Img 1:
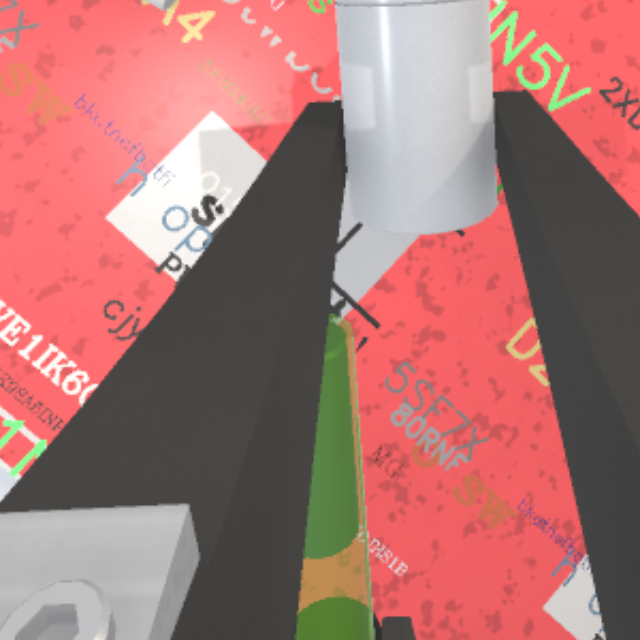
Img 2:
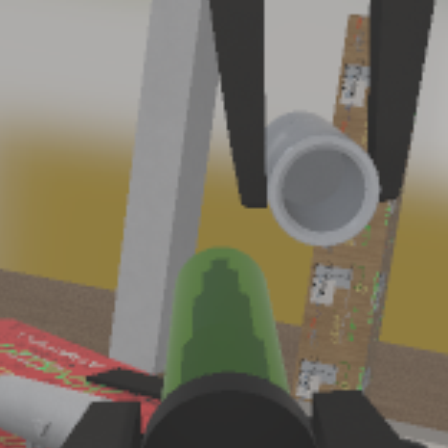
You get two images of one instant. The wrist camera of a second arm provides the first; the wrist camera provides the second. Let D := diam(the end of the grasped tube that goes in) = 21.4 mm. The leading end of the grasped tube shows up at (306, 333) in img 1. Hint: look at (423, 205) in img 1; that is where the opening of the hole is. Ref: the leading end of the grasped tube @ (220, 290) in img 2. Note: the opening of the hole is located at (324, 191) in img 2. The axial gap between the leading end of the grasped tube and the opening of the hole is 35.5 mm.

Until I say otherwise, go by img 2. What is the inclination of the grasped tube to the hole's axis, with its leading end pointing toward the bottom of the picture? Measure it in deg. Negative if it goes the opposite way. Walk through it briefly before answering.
Leading end at (220, 290)
50 mm back along its center line: (224, 369)
If it were straight, that would be at (226, 365)
The difference has a component of 3.9 px toward the bottom of the picture
At about 5.22 px/mm, that's 3.9 / 5.22 = 0.7 mm
Its tail end leans asin(0.7 / 50) = 1° that way, so its leading end points toward the top of the picture
So: -1

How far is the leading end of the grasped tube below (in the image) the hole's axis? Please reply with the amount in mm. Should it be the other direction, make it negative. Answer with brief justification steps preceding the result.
Leading end at (220, 290), hole at (324, 191)
Gap along the axis ≈ 35.5 mm
Pushed straight in, it lands at (218, 255)
Its miss has a component of 62.7 px toward the bottom of the picture
Scale that way ≈ 3.74 px/mm
Offset = 62.7 / 3.74 = 16.8 mm
So: 16.8

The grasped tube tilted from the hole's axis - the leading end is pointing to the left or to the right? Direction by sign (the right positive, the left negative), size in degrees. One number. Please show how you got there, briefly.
Leading end at (220, 290)
50 mm back along its center line: (224, 369)
If it were straight, that would be at (226, 365)
The difference has a component of 1.7 px to the left
At about 5.51 px/mm, that's 1.7 / 5.51 = 0.3 mm
Its tail end leans asin(0.3 / 50) = 0° that way
So: 0

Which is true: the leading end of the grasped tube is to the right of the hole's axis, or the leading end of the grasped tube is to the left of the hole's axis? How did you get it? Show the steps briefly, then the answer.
Leading end at (220, 290), hole at (324, 191)
Gap along the axis ≈ 35.5 mm
Pushed straight in, it lands at (218, 255)
Its miss has a component of 105.2 px to the left
Scale that way ≈ 3.77 px/mm
Offset = 105.2 / 3.77 = 27.9 mm
So: left
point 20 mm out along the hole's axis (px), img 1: (429, 298)
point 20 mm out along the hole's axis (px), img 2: (334, 206)
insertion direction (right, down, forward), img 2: [-0.02, -0.29, 0.96]
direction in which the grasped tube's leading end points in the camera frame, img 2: [-0.01, -0.30, 0.95]
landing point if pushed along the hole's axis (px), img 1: (293, 185)

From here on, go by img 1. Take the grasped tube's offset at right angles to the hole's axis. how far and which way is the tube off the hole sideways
26.9 mm left

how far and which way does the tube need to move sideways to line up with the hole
26.9 mm right
